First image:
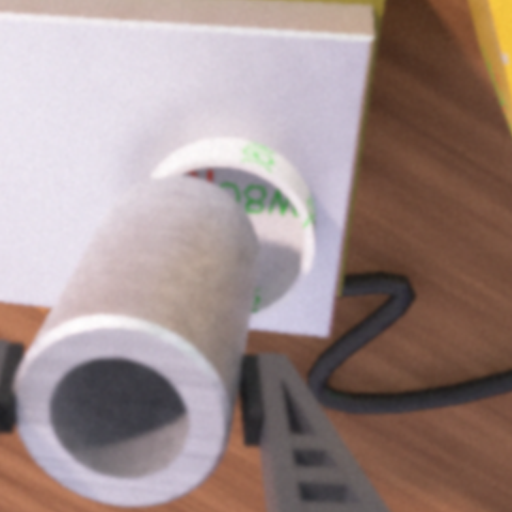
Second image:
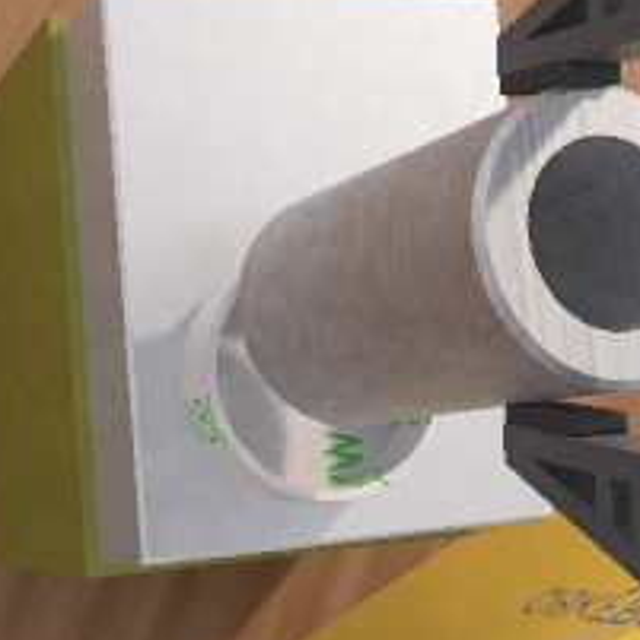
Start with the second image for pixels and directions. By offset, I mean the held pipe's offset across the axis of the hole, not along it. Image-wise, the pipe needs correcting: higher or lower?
Lower
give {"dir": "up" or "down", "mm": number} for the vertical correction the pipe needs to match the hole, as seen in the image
{"dir": "down", "mm": 6.9}
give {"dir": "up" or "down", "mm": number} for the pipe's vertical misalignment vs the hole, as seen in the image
{"dir": "up", "mm": 6.9}
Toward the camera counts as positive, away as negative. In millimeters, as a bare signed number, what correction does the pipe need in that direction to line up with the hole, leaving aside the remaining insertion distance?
1.7
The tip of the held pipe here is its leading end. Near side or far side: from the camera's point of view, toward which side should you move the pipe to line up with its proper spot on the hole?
Near side
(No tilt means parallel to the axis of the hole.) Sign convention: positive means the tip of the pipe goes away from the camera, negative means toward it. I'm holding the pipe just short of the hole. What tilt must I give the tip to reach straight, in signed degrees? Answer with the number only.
4
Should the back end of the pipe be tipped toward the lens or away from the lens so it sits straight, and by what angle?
Toward the lens, 4°
